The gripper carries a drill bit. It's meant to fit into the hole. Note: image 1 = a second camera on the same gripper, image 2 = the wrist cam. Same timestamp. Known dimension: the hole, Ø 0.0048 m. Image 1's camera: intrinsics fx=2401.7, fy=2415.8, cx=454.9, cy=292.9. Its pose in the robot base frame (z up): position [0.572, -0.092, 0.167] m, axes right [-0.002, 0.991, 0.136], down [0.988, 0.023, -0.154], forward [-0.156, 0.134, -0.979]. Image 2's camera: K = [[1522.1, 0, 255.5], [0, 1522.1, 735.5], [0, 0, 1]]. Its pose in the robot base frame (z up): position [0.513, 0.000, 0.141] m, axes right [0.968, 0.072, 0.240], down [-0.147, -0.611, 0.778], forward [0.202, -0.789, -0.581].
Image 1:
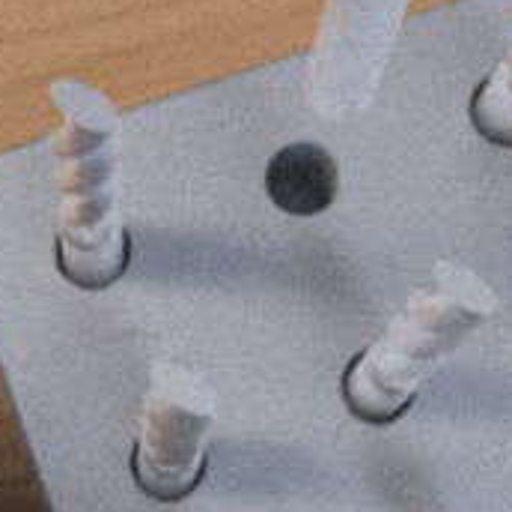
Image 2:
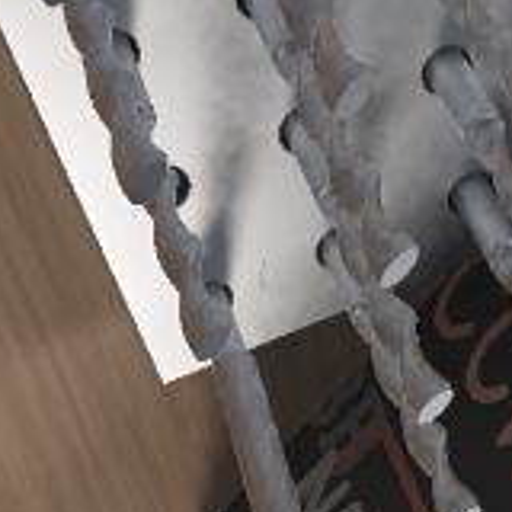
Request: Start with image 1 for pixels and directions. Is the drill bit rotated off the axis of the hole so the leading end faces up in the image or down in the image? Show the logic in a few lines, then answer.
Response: Leading end at [338, 89]
10 mm back along its center line: [356, 32]
If it were straight, that would be at [356, 41]
The difference has a component of 9.2 px up in the image
At about 19.84 px/mm, that's 9.2 / 19.84 = 0.5 mm
Its back end leans asin(0.5 / 10) = 3° that way, so its leading end points down in the image
=> down

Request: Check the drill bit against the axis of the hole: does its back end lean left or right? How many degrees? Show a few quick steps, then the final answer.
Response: Leading end at [338, 89]
10 mm back along its center line: [356, 32]
If it were straight, that would be at [356, 41]
The difference has a component of 0.1 px left
At about 20.24 px/mm, that's 0.1 / 20.24 = 0.0 mm
Its back end leans asin(0.0 / 10) = 0° that way
=> 0 degrees

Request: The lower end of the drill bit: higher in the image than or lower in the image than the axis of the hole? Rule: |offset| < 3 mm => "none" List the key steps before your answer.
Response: Leading end at [338, 89], hole at [302, 178]
Gap along the axis ≈ 26.1 mm
Pushed straight in, it lands at [302, 186]
Its miss has a component of 8.1 px down in the image
Scale that way ≈ 15.43 px/mm
Offset = 8.1 / 15.43 = 0.5 mm
=> none
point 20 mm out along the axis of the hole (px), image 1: [329, 106]
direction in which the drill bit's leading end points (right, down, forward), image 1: [-0.14, 0.20, 0.97]
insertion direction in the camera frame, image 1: [-0.14, 0.15, 0.98]
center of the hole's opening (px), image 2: [164, 189]
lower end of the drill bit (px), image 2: [234, 366]
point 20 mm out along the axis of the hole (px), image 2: [212, 321]
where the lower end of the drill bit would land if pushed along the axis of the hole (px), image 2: [169, 188]

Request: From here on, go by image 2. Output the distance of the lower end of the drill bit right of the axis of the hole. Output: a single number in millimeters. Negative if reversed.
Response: 0.5

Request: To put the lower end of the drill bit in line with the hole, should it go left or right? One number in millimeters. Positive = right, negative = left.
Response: -0.5
